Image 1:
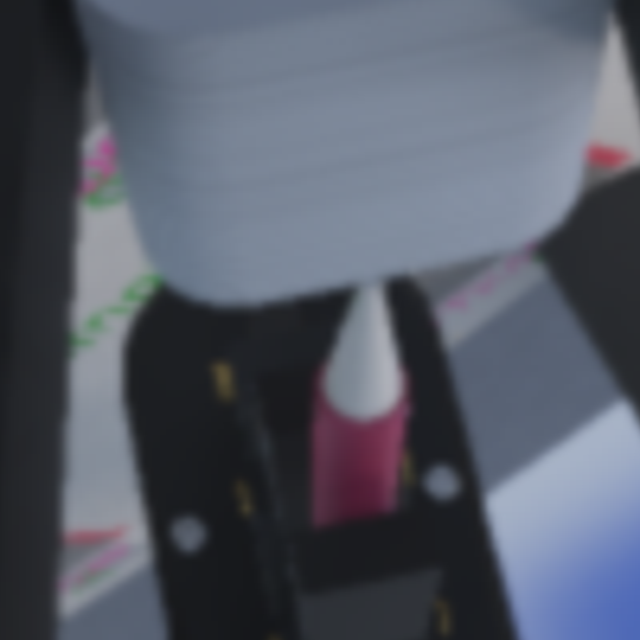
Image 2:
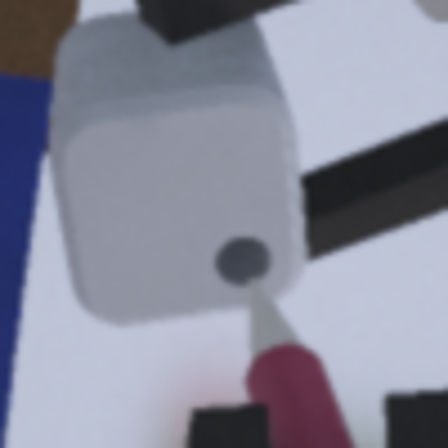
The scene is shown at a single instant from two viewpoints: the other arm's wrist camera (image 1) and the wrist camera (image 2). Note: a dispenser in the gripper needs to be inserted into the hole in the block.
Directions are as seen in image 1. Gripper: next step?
Tilt the dispenser's tail end 2° to the right and 3° away from the viewer, pivoting on its tip. Shift the dispenser 6.0 mm to the right and 1.7 mm away from the viewer. Then slide it straight in.

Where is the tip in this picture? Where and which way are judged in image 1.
(370, 281)

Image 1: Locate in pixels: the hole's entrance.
(459, 164)

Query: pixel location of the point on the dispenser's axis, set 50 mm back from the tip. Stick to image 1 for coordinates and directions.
(352, 509)

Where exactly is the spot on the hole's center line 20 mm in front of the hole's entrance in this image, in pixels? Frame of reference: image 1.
(449, 286)

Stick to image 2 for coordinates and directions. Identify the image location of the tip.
(253, 282)

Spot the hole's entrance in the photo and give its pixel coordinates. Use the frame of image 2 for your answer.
(243, 261)

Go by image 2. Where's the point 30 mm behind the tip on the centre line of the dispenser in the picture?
(305, 439)

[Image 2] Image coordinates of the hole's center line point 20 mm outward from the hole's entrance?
(263, 352)

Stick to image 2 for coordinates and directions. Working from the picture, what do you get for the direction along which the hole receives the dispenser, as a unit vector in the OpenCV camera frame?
[-0.15, -0.55, 0.82]

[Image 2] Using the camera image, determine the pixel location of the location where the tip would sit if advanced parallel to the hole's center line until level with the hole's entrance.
(238, 215)

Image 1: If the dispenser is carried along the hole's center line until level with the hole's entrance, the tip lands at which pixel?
(369, 183)
